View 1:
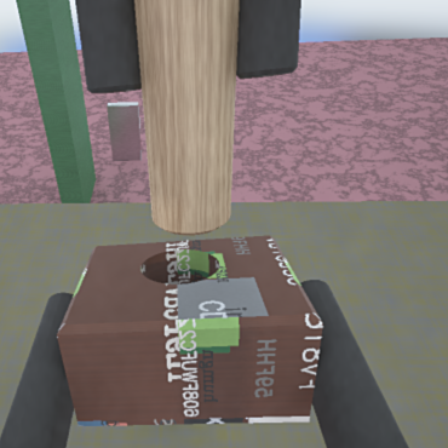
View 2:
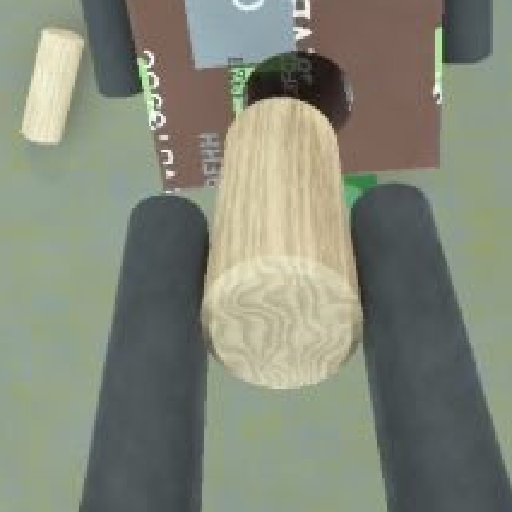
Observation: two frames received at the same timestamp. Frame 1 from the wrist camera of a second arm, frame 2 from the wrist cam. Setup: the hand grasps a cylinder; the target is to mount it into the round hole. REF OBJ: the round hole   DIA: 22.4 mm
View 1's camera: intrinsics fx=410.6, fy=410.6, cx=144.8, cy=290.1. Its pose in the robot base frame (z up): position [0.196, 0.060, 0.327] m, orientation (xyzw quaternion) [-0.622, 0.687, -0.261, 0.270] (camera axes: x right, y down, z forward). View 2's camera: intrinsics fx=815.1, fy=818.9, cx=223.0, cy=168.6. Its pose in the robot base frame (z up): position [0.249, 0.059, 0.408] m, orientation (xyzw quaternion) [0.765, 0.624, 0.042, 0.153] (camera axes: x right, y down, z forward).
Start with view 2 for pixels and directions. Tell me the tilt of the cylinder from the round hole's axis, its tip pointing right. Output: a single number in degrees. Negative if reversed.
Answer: +1

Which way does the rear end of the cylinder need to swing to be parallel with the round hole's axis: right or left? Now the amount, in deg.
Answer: Right, 1°

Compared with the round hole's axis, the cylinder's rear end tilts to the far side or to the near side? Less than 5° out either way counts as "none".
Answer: Near side

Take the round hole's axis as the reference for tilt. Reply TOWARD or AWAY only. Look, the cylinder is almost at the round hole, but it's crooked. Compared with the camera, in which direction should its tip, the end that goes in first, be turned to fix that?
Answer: TOWARD

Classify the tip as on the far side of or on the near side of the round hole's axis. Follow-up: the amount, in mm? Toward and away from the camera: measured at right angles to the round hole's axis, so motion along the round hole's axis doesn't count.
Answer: Far side, 2.3 mm
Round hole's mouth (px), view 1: (179, 265)
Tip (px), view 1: (190, 219)
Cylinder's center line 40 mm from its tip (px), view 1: (187, 50)
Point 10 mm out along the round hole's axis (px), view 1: (178, 232)
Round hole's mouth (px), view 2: (296, 102)
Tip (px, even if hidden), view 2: (280, 146)
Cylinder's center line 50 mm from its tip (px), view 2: (281, 303)
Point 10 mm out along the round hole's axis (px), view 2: (298, 127)
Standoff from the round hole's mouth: 12.7 mm
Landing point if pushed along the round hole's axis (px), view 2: (279, 113)
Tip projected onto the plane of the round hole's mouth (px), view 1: (192, 261)

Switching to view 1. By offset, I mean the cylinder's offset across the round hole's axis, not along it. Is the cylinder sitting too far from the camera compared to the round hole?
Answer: Yes

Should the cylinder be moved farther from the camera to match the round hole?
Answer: No

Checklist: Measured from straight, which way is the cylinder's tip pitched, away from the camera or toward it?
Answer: The tip is pitched 7° away from the camera.

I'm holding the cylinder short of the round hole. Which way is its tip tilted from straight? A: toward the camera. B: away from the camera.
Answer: B

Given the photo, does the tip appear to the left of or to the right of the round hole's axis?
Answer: Right
